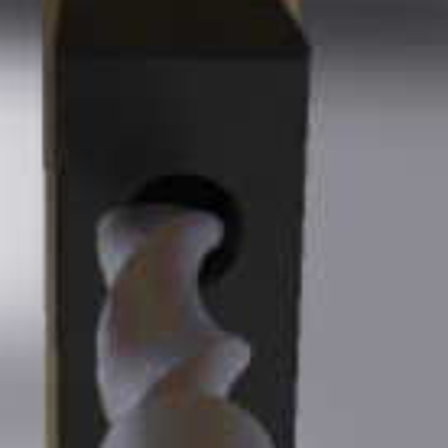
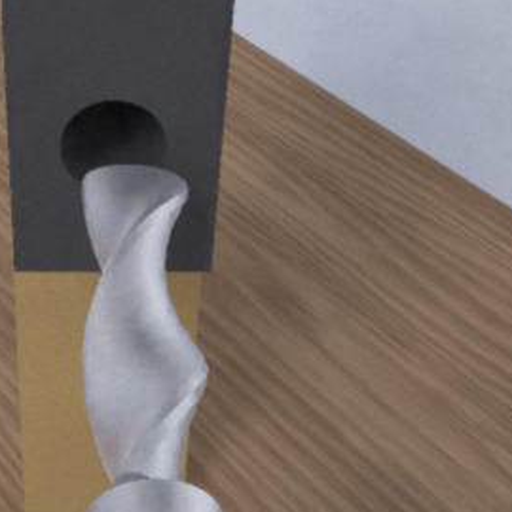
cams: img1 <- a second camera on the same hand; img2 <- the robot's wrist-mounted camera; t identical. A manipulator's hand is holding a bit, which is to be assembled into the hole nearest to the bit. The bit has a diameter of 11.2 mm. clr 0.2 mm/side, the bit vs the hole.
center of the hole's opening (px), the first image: (182, 232)
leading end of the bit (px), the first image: (159, 231)
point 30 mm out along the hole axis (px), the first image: (201, 359)
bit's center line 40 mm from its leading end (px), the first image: (180, 421)
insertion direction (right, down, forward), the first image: [0.00, -0.31, 0.95]
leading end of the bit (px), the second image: (135, 185)
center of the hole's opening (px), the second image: (113, 148)
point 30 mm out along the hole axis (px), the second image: (118, 327)
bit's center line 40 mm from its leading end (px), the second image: (149, 456)
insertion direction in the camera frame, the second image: [0.00, -0.68, 0.73]
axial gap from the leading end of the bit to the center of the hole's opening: 0.45 cm
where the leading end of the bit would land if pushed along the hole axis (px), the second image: (133, 161)
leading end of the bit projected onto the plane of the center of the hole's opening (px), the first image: (157, 215)
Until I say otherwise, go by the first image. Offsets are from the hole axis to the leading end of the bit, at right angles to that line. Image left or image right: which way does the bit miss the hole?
Image left
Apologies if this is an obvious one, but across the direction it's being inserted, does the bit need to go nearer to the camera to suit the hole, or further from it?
further
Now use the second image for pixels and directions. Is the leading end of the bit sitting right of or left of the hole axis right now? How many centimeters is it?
right, 0.22 cm
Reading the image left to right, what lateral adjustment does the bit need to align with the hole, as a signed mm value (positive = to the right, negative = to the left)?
-2.2 mm
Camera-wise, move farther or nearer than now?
Nearer
